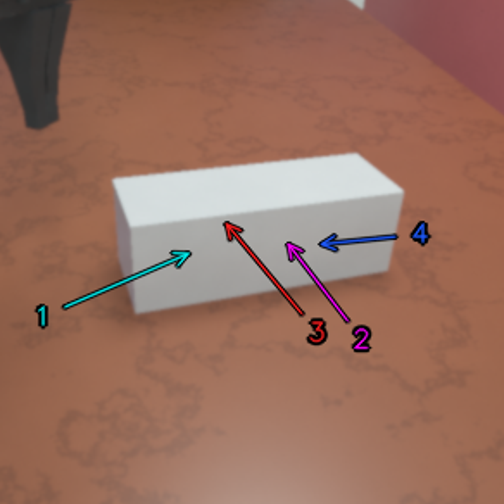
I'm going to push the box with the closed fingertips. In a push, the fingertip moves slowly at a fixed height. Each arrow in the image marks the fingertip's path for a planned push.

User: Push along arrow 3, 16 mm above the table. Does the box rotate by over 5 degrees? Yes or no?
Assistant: Yes
